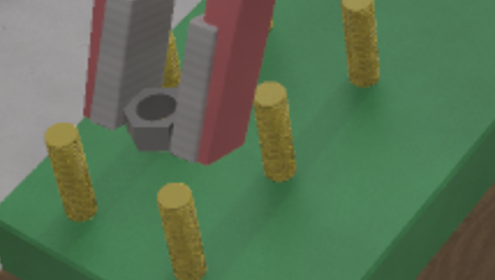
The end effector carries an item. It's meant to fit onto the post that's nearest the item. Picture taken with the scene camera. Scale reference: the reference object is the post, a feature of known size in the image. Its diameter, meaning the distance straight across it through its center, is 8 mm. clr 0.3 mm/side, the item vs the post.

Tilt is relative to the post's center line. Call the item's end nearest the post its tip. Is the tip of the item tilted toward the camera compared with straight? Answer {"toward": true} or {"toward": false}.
{"toward": true}
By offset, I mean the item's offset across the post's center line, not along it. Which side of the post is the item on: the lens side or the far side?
the lens side
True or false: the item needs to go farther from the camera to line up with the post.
True
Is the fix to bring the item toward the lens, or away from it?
Away from the lens, 2.5 mm.
